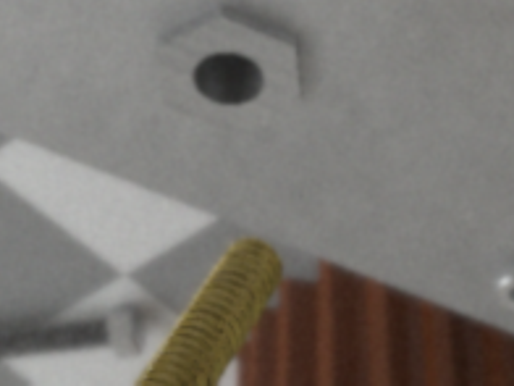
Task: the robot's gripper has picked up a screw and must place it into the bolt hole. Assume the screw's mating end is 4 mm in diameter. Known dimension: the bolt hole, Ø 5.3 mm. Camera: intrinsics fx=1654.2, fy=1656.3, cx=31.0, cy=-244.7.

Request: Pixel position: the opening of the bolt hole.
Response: (228, 79)
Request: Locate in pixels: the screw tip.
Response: (255, 263)
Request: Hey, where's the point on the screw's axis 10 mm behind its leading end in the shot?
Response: (202, 344)
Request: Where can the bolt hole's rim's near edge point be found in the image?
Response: (229, 52)
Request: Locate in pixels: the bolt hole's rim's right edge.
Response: (264, 81)
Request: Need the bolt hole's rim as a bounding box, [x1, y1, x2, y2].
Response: [192, 52, 264, 105]
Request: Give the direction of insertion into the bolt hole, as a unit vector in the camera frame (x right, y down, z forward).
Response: [0.14, -0.52, 0.84]
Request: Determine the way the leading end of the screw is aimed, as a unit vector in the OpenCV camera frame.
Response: [0.44, -0.22, 0.87]
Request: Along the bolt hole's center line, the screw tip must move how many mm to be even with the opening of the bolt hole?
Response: 17 mm
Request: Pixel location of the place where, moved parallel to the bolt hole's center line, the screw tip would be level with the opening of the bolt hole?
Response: (262, 77)
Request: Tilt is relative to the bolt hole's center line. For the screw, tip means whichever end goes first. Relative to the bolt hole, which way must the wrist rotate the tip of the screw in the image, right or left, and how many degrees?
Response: Left, 18 degrees
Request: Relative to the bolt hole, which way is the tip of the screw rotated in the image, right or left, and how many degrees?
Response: Right, 18 degrees
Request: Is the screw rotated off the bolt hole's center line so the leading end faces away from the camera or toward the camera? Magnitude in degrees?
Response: Away, 18°
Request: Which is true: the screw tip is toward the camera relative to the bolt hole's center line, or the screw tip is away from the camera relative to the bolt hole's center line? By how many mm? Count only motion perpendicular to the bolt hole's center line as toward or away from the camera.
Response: 0 mm
